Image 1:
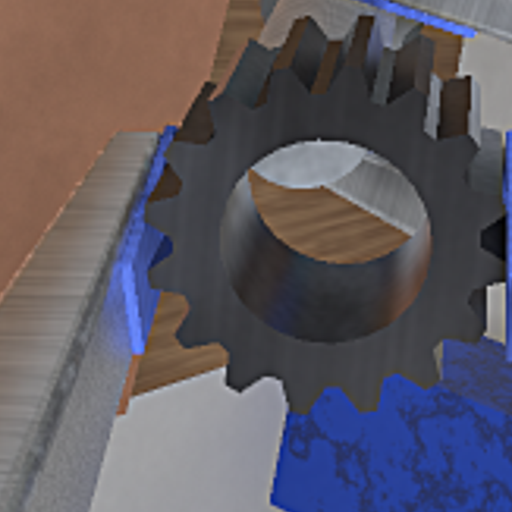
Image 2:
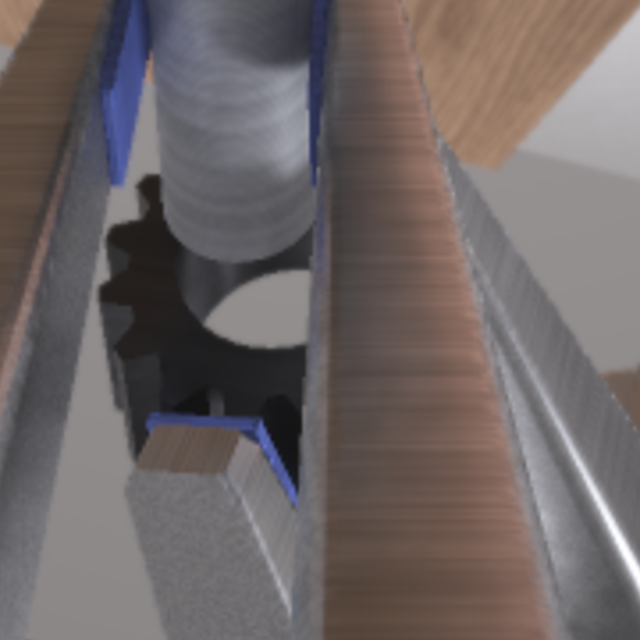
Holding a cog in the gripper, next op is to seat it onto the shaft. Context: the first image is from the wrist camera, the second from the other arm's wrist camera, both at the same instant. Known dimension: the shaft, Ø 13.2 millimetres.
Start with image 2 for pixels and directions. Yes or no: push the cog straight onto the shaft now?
No. Tilt the cog's rear end 2° left, pivoting on its leading end. Shift the cog 2.9 mm left and 5.3 mm to the far side. Then push it straight on.
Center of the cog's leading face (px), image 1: (342, 173)
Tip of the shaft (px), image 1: (301, 116)
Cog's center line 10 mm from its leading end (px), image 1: (328, 228)
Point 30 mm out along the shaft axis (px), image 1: (242, 284)
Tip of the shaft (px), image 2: (243, 193)
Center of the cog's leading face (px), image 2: (281, 251)
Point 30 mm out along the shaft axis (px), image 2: (254, 436)
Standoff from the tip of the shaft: 0.7 mm
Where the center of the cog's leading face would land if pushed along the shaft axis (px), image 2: (281, 245)
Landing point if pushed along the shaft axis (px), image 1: (343, 169)

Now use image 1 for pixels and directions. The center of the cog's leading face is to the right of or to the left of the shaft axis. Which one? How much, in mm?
Right, 4.9 mm

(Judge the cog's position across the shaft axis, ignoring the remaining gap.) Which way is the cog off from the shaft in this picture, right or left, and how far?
Right, 4.9 mm
